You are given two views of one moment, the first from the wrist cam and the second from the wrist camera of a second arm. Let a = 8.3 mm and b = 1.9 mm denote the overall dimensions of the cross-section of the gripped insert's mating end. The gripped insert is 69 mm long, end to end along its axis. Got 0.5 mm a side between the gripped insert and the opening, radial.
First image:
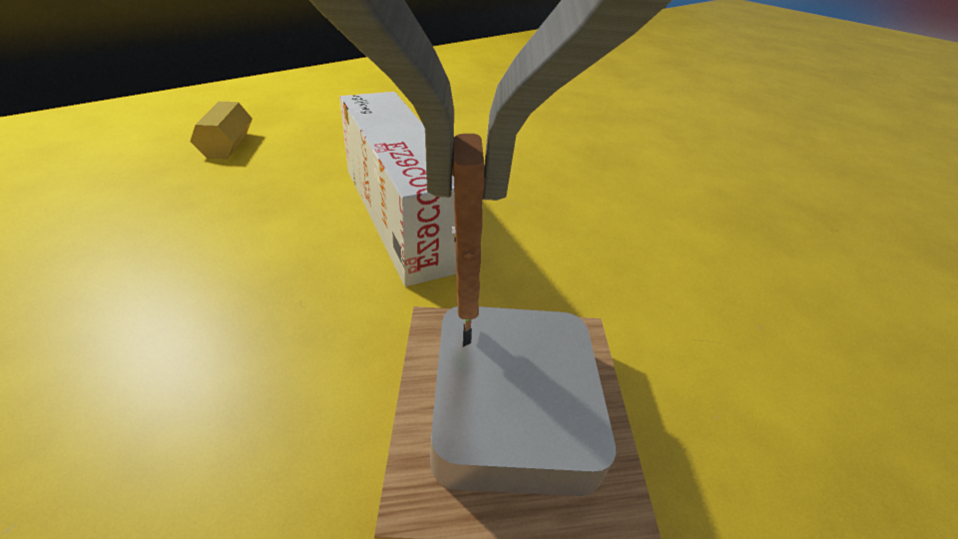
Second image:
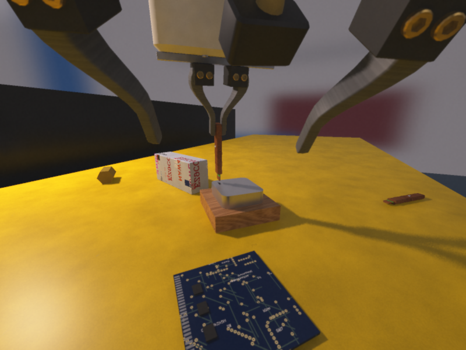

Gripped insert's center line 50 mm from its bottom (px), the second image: (218, 140)
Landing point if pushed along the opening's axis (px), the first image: (466, 329)
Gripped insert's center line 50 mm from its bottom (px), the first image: (468, 213)
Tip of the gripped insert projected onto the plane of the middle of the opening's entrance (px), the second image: (218, 182)
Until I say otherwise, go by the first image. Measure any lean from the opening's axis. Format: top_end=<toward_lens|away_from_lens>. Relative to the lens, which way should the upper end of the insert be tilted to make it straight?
top_end=away_from_lens
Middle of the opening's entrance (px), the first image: (467, 335)
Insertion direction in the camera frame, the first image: [-0.08, 0.77, 0.64]
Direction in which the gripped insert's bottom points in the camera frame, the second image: [-0.02, 0.87, 0.50]
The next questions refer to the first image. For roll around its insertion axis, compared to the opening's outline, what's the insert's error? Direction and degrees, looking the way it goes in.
Counterclockwise 5°
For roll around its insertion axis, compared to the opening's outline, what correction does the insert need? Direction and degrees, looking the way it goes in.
Clockwise 5°
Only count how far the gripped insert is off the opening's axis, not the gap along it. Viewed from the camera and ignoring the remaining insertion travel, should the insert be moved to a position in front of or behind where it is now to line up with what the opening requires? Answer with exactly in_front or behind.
in_front
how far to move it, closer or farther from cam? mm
closer, 2.4 mm
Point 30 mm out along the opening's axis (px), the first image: (474, 264)
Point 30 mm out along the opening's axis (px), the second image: (219, 159)
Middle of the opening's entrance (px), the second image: (219, 183)
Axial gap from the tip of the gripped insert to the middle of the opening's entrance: 4.4 mm
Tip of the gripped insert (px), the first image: (467, 320)
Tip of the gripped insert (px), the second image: (218, 179)
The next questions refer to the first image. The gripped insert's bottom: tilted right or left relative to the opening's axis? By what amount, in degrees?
Right, 3°
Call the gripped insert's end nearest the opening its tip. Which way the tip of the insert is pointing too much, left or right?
It points too much to the right.
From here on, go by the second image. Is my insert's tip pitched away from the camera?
Yes.
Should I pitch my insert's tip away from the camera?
No.
